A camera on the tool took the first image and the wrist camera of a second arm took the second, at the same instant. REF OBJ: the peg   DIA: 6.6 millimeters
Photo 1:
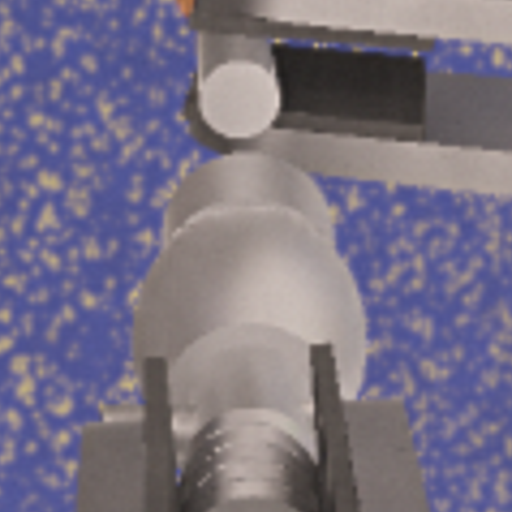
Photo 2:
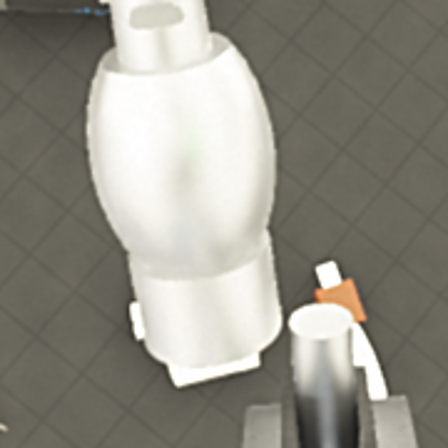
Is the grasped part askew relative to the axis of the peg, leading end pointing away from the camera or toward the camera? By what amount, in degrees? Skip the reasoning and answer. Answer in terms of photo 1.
toward, 3°
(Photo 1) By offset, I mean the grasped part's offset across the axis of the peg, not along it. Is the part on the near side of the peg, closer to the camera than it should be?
No
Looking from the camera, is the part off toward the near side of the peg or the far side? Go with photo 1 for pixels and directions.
Far side
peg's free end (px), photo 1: (239, 99)
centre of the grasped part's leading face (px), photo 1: (247, 230)
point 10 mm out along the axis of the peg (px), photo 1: (244, 136)
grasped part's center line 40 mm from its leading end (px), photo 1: (251, 464)
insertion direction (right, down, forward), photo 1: [-0.05, -0.29, 0.96]
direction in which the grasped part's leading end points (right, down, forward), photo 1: [-0.02, -0.34, 0.94]
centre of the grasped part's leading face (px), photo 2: (213, 331)
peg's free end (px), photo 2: (321, 320)
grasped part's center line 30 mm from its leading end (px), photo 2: (166, 59)
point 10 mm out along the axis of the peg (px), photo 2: (315, 238)
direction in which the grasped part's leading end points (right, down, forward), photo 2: [0.11, 0.88, 0.45]
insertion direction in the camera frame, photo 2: [0.05, 0.88, 0.48]
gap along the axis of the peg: 0.5 mm
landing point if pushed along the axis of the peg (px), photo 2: (214, 335)
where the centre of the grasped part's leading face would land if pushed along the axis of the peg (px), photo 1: (247, 228)
